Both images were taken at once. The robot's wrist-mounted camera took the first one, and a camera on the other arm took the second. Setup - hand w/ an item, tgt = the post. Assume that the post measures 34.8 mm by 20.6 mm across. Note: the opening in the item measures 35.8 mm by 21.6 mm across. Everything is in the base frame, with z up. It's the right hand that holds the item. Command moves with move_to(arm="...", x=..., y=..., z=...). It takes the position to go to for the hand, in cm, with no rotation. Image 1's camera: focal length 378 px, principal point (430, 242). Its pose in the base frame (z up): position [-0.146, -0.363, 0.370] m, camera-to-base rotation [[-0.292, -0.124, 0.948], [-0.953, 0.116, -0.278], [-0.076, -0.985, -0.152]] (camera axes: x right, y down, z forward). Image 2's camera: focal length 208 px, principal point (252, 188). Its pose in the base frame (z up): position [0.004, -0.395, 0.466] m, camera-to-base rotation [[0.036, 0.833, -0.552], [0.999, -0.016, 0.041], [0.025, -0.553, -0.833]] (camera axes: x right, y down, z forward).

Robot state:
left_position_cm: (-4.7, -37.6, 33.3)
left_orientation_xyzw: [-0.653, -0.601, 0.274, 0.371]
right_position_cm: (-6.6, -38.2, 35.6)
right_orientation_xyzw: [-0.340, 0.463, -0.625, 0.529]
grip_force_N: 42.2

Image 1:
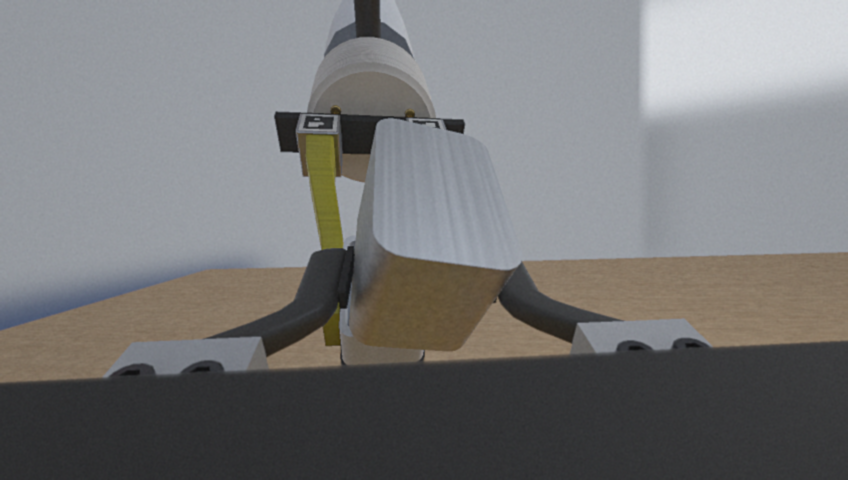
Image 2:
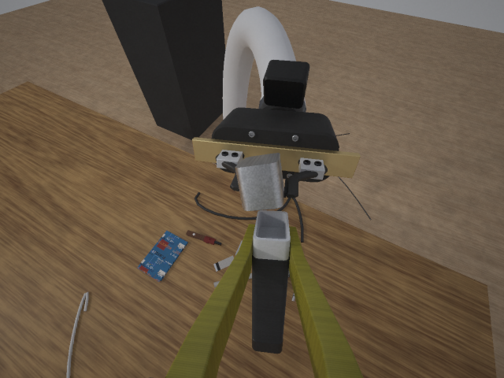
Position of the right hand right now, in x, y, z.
(-6.6, -38.2, 35.6)

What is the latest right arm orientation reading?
[-0.340, 0.463, -0.625, 0.529]

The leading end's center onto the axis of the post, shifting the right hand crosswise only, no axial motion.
move_to(arm="right", x=-5.7, y=-37.9, z=36.2)

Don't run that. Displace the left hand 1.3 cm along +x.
move_to(arm="left", x=-3.4, y=-37.6, z=33.3)
